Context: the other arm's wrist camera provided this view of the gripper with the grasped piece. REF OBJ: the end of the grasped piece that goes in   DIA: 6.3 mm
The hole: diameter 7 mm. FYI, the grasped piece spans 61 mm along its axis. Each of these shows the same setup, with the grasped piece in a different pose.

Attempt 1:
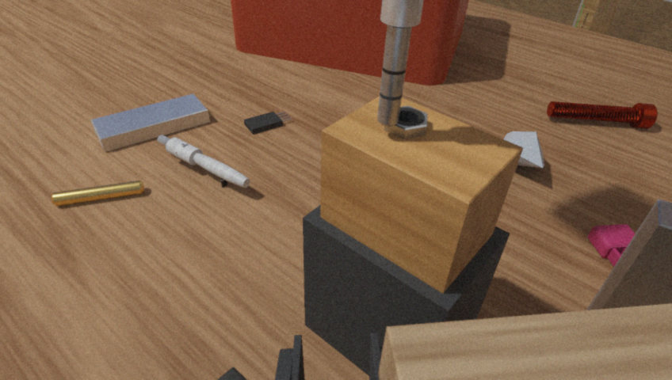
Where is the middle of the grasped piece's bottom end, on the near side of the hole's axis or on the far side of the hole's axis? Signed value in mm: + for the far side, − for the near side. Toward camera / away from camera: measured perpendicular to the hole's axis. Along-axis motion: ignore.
-6.5
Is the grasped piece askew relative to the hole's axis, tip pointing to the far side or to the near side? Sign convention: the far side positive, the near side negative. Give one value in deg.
-2
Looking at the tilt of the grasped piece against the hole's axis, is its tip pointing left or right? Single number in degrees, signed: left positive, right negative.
0
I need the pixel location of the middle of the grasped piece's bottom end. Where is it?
(387, 122)

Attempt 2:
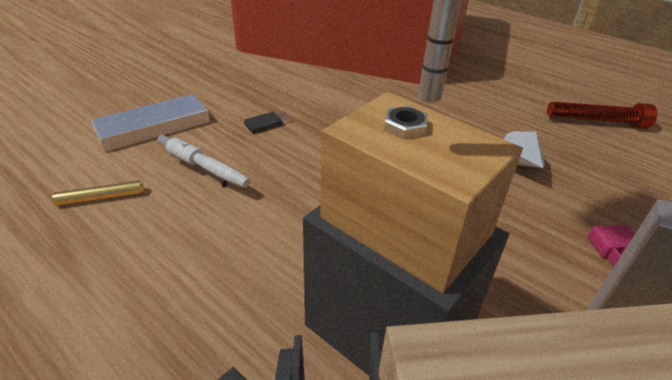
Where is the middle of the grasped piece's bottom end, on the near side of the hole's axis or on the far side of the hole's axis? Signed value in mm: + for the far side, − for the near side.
-10.8
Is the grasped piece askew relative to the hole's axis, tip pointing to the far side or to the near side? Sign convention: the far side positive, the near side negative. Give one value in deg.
0
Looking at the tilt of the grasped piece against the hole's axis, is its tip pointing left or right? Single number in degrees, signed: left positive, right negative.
0
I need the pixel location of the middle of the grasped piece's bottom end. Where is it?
(429, 99)
